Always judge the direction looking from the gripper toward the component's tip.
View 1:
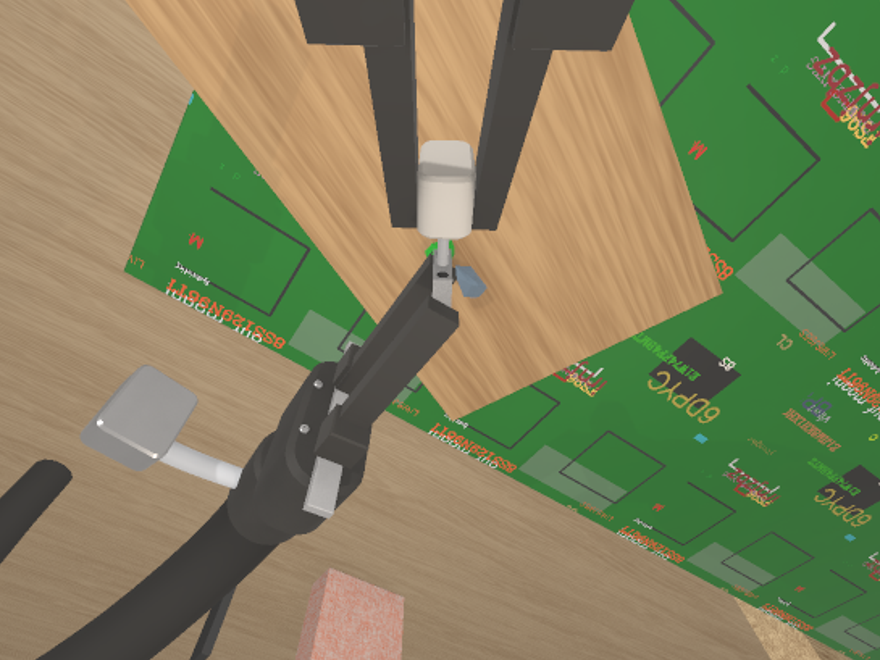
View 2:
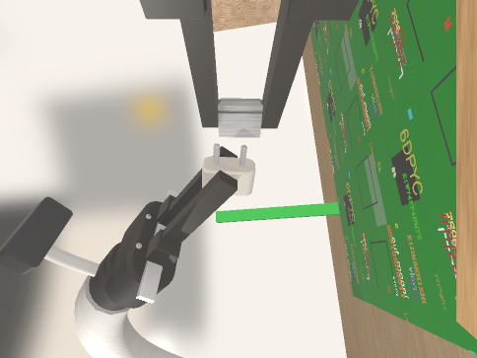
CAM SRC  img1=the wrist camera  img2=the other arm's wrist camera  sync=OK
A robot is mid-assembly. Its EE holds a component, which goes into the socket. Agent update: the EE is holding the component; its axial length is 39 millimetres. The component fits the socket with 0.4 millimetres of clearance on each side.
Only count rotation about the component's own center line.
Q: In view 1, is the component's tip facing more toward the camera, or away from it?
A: Away
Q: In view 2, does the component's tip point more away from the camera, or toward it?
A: Toward
